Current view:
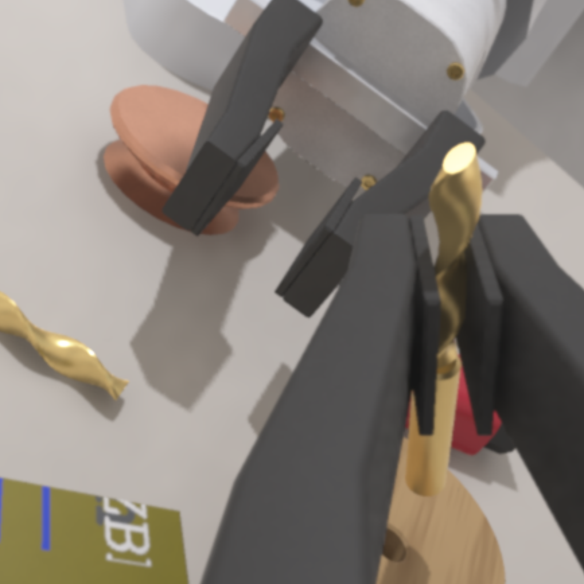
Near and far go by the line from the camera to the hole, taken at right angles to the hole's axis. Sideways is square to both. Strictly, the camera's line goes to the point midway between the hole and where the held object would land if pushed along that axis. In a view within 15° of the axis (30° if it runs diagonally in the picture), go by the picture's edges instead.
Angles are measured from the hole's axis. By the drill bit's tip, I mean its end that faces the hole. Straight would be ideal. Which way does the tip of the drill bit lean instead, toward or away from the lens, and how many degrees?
Away from the lens, 27°
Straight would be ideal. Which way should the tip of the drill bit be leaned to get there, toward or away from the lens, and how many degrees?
Toward the lens, 27°
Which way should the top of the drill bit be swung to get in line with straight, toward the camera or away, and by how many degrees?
Away from the camera, 27°
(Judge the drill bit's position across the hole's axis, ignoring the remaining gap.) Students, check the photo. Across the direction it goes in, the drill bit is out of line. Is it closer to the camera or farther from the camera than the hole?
Farther
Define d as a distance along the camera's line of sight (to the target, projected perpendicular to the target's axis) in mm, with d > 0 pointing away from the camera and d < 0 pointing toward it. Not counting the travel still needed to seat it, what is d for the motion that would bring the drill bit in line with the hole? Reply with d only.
-3.3
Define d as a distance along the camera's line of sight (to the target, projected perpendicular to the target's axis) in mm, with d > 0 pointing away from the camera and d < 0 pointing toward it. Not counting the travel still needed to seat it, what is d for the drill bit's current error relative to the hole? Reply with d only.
3.3
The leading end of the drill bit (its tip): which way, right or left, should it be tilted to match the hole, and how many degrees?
Left, 19°
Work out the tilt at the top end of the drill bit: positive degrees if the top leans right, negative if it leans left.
-19°
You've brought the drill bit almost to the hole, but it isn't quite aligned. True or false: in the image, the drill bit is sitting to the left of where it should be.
True
